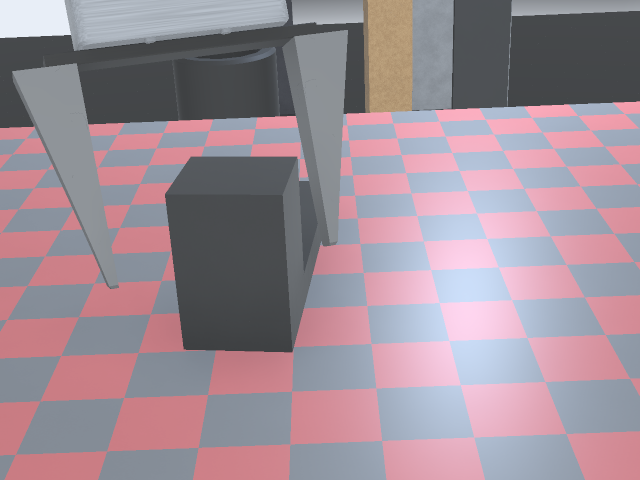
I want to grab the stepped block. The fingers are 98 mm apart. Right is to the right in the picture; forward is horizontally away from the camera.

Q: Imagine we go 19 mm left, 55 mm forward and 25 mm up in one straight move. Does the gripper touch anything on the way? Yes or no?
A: No
